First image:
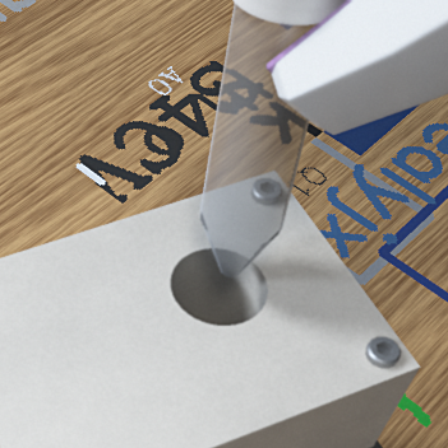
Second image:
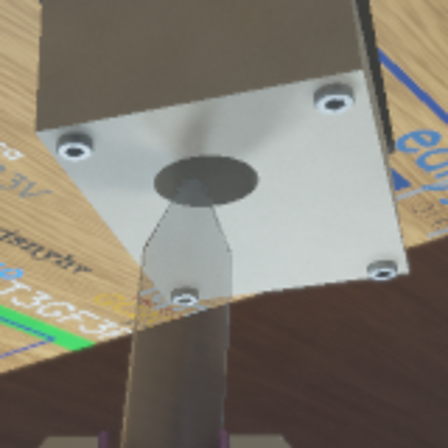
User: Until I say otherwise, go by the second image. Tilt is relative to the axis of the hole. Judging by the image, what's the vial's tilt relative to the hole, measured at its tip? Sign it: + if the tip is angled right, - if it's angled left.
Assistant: 7°

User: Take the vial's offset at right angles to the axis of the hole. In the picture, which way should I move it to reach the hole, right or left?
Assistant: right

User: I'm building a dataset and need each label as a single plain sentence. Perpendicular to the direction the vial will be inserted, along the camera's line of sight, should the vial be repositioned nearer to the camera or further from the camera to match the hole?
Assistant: It should be repositioned further from the camera.
